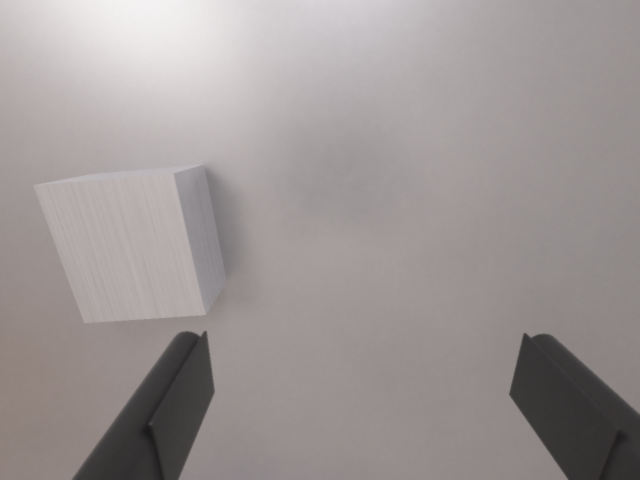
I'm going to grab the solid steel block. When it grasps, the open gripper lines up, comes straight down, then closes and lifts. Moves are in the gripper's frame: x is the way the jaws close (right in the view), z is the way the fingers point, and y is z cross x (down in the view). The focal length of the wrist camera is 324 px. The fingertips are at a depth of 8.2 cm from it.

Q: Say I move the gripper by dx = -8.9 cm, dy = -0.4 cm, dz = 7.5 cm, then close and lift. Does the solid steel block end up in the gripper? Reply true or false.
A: true

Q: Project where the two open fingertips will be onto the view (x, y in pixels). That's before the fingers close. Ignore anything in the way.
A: (74, 245) and (236, 246)

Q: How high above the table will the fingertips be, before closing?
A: 1.2 cm

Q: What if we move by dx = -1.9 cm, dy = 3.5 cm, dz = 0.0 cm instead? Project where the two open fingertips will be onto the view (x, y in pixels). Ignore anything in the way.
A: (158, 460) and (424, 463)

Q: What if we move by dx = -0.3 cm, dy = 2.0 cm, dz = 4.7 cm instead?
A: (247, 326) and (435, 327)

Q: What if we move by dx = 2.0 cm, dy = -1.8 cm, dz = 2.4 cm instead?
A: (296, 260) and (550, 261)
